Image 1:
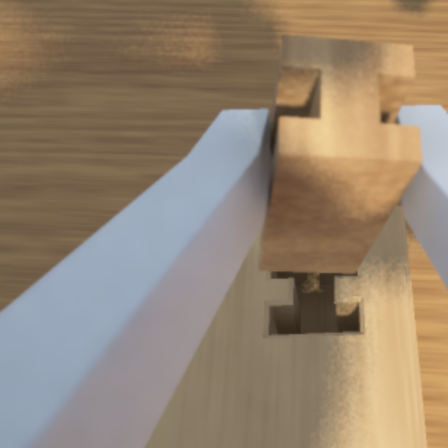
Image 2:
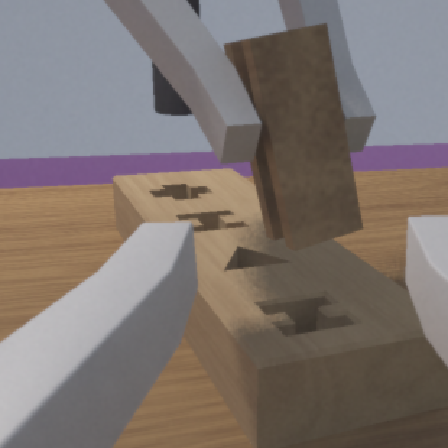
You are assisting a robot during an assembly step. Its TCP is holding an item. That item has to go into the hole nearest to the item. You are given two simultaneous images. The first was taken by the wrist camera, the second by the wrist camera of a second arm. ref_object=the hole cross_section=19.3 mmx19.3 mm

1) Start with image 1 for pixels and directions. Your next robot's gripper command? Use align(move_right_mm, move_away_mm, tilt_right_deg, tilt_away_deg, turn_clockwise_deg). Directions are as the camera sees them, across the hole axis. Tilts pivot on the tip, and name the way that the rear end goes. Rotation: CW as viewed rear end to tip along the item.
align(-0.6, -2.7, -10, 9, 0)
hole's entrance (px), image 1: (313, 288)
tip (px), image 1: (307, 226)
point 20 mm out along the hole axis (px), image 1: (307, 245)
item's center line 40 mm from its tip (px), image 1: (341, 121)
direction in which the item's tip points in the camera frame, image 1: [-0.17, 0.45, 0.87]
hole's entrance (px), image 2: (306, 312)
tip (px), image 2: (313, 233)
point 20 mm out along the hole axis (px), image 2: (309, 239)
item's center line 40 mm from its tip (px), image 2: (279, 64)
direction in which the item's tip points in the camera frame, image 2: [0.19, 0.93, 0.33]
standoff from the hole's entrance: 22.4 mm
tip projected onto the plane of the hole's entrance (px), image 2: (310, 316)
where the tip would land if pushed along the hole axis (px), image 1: (315, 276)

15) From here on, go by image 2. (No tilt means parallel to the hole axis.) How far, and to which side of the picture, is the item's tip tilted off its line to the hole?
13° to the right

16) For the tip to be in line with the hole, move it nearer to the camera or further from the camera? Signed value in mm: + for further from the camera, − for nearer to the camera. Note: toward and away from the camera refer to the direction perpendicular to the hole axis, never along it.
2.6

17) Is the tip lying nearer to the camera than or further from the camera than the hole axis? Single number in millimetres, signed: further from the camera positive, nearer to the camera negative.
-2.6
